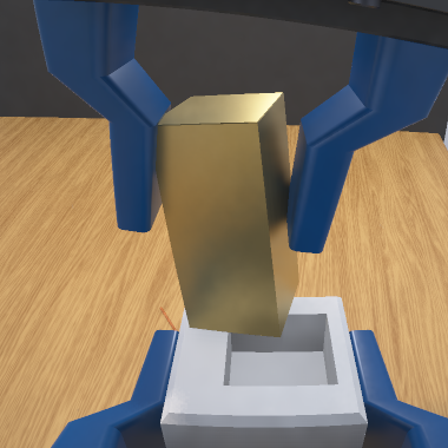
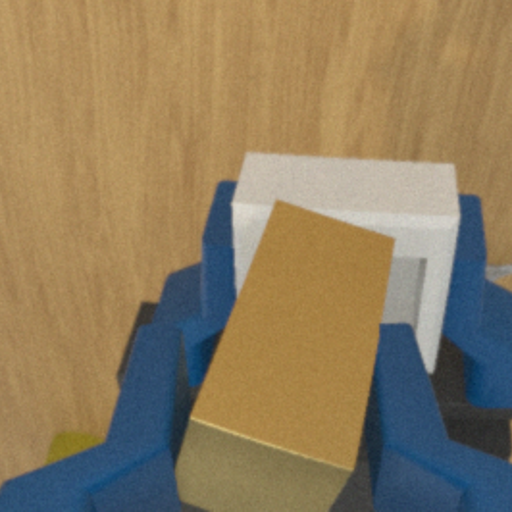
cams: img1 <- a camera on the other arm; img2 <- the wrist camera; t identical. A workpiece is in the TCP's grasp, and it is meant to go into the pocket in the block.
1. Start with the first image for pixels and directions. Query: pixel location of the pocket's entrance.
(279, 347)
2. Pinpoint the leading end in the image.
(246, 304)
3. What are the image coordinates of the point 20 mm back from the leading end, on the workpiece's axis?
(236, 231)
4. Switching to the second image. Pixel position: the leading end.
(319, 262)
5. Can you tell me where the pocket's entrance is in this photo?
(358, 301)
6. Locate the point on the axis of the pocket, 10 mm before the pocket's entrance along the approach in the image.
(356, 340)
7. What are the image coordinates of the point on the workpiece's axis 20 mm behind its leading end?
(295, 343)
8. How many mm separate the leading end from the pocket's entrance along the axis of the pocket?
2.9 mm
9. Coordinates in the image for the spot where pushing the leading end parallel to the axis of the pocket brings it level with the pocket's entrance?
(320, 251)
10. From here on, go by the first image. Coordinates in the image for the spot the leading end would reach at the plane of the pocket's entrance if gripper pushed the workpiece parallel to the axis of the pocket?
(247, 314)
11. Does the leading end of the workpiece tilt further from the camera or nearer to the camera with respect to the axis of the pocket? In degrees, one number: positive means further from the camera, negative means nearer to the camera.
-1
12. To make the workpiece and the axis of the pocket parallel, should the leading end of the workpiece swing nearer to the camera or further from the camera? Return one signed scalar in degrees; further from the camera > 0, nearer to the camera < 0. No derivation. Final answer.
+1
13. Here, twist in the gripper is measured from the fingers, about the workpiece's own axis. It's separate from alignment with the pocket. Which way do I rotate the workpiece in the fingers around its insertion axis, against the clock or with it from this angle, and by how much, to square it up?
Against the clock, 14°
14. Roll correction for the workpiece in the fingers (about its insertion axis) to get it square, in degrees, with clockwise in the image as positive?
-14°
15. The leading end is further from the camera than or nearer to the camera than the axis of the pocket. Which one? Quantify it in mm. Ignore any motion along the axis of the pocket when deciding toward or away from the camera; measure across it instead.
Further, 11.7 mm
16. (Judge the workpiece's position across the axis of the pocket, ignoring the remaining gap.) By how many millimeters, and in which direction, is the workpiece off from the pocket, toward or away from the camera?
11.7 mm away from the camera
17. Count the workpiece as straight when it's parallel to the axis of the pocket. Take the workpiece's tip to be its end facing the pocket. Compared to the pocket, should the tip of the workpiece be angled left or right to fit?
Left.
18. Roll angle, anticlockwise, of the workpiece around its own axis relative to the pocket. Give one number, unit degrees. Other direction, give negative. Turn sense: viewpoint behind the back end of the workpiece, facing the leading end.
-14
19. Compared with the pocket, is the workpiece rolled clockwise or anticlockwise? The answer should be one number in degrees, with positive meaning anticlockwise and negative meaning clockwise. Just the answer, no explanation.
-14
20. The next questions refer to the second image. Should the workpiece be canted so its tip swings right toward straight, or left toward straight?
Left
